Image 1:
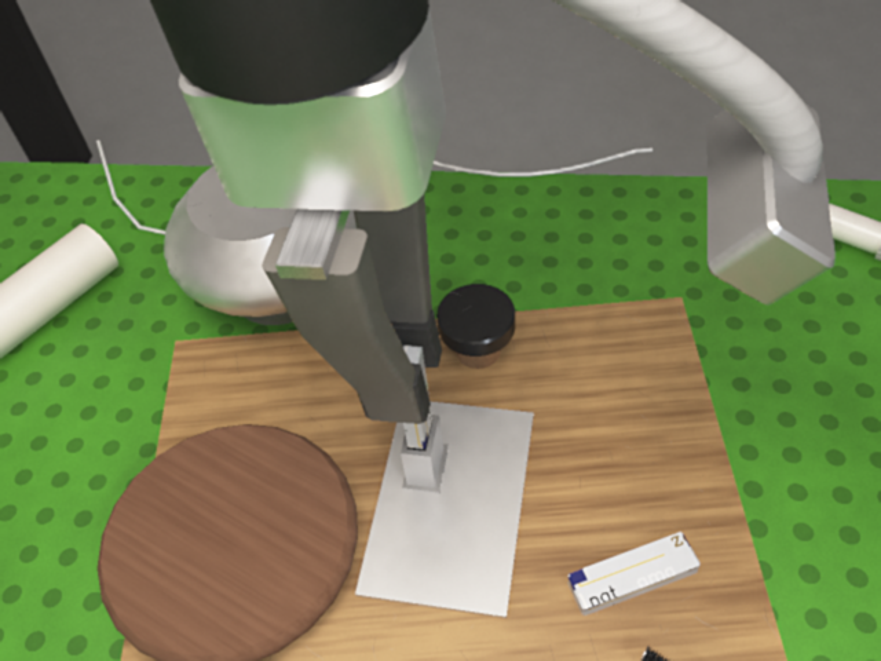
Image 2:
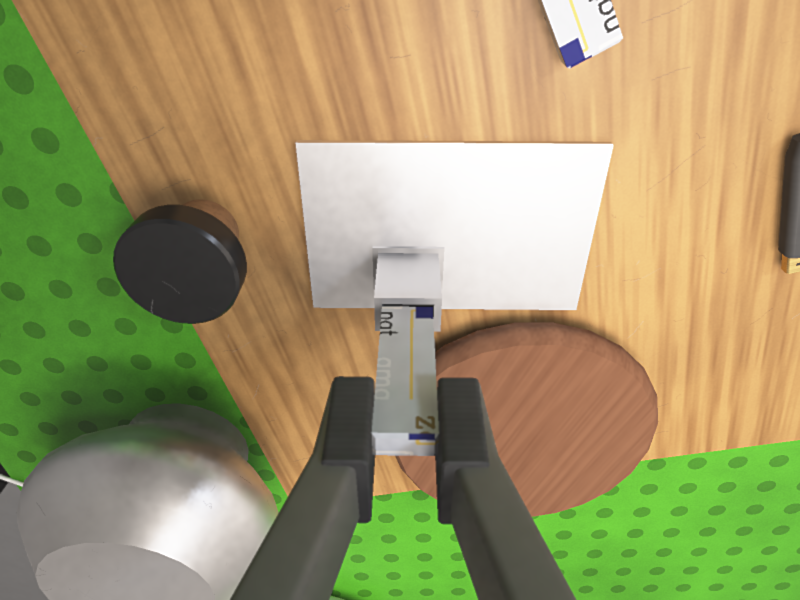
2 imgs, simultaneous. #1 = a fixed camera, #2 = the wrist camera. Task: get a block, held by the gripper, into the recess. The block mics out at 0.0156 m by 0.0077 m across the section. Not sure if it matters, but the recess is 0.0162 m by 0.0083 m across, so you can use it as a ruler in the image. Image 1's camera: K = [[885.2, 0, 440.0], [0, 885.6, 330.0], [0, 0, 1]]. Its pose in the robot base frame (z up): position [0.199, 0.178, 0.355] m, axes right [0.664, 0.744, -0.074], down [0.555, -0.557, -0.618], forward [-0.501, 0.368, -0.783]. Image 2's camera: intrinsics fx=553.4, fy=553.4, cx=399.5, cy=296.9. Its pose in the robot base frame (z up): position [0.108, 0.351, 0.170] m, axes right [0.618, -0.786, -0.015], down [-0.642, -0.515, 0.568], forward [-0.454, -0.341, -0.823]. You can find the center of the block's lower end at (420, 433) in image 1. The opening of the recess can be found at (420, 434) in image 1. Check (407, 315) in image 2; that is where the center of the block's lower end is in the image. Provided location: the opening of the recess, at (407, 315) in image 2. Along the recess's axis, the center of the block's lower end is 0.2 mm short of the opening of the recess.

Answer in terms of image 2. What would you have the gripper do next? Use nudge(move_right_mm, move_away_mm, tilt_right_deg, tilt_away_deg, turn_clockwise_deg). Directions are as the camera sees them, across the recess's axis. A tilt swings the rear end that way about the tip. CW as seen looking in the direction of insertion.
nudge(0.2, 0.1, 0, 0, 0)
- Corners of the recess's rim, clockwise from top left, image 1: (414, 417), (432, 419), (426, 451), (406, 449)
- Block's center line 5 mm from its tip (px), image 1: (419, 427)
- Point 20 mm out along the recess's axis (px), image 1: (415, 408)
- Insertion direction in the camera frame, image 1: [0.07, 0.62, 0.78]
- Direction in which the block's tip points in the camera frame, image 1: [0.07, 0.62, 0.78]
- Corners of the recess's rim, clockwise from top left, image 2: (381, 304), (434, 304), (433, 325), (382, 325)
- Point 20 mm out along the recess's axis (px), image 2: (407, 357)
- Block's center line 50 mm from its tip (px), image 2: (405, 439)
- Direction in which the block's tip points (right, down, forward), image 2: [0.02, -0.57, 0.82]
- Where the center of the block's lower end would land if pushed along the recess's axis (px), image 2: (407, 314)
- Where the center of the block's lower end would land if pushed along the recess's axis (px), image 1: (420, 433)
